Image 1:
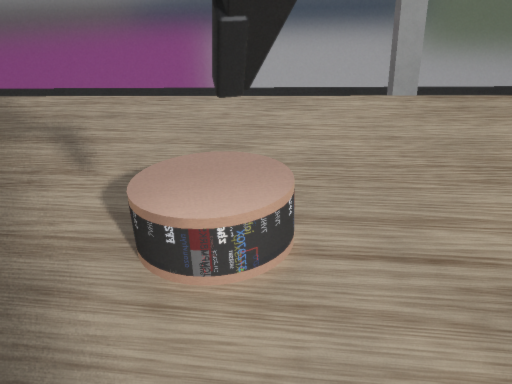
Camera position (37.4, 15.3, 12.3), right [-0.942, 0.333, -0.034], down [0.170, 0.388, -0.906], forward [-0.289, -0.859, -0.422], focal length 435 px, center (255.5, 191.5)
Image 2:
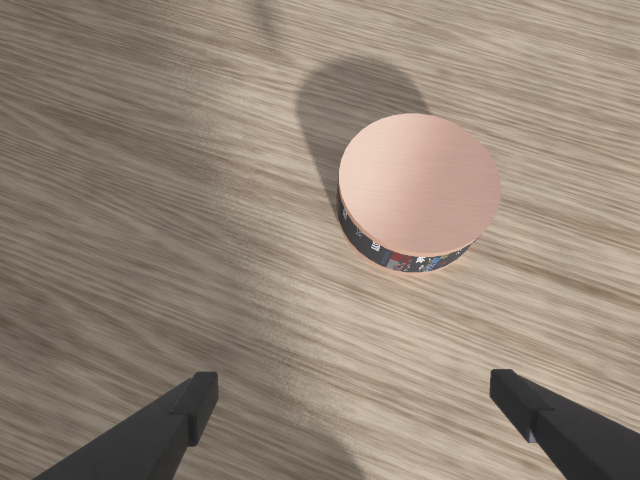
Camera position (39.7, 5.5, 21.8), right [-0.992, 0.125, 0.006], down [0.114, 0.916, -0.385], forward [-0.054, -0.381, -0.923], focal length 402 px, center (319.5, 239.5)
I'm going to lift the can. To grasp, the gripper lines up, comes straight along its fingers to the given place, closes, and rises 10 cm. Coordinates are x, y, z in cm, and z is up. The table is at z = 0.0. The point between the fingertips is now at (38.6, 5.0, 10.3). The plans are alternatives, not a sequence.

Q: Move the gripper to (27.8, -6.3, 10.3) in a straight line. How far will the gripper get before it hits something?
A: All the way

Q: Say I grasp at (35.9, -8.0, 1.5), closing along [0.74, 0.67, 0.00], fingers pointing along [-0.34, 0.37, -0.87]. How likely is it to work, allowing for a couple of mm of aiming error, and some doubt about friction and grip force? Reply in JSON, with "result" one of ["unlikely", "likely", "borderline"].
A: {"result": "unlikely"}
